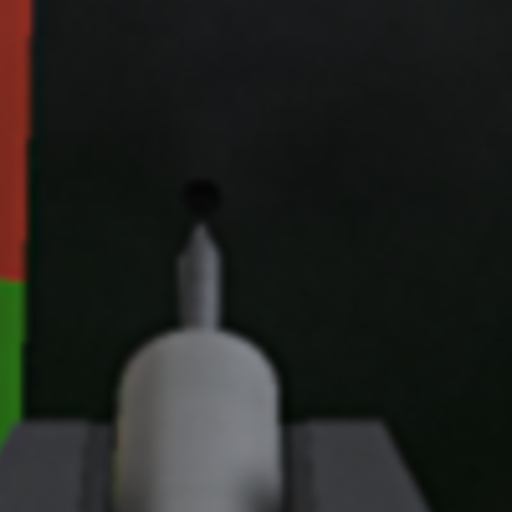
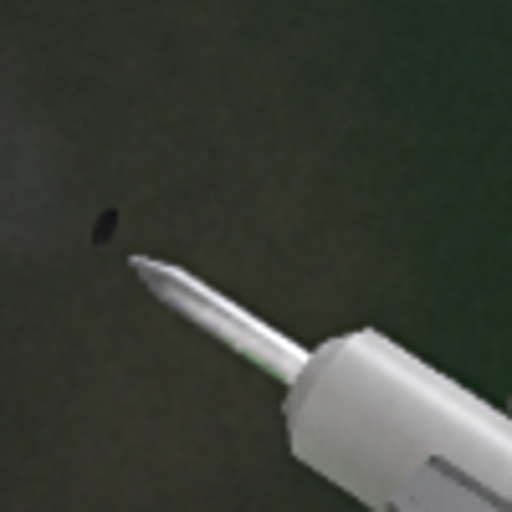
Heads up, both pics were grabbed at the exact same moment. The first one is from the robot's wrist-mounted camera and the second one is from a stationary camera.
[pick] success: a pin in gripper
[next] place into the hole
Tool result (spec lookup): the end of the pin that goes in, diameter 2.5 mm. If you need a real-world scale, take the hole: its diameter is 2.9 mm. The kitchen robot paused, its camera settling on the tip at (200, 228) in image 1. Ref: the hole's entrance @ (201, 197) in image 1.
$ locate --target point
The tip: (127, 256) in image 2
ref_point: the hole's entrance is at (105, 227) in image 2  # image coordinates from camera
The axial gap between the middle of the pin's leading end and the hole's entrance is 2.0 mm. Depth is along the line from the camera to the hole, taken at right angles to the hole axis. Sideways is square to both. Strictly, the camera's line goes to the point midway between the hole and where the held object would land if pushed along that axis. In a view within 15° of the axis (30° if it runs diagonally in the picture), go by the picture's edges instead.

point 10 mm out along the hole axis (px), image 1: (195, 259)
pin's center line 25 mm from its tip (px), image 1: (197, 485)
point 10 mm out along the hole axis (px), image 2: (220, 289)
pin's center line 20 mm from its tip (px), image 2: (365, 414)
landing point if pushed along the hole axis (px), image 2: (105, 244)
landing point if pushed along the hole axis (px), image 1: (201, 216)
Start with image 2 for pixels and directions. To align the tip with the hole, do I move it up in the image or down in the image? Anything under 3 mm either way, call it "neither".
neither
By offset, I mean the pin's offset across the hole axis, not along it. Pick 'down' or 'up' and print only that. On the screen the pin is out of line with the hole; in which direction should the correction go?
up
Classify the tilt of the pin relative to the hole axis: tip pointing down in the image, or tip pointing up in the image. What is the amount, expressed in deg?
up, 5°
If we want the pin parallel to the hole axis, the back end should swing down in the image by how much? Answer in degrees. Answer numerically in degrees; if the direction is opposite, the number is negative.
-5
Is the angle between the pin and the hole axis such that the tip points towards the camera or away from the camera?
towards
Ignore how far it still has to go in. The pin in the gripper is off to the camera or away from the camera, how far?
Away from the camera, 1.1 mm.
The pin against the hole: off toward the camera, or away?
away
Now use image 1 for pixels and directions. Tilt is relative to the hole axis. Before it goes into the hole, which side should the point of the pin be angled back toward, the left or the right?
It should be angled back toward the right.
